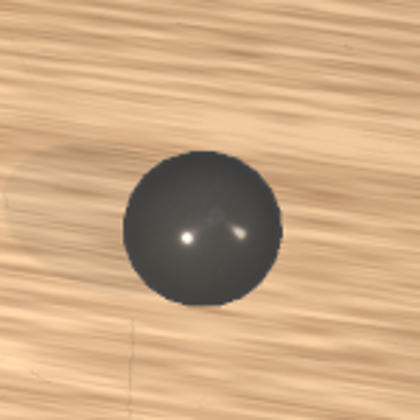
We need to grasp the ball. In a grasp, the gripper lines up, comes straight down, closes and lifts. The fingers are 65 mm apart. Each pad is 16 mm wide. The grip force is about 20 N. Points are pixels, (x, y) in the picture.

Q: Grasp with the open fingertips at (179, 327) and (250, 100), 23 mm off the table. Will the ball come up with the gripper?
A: Yes
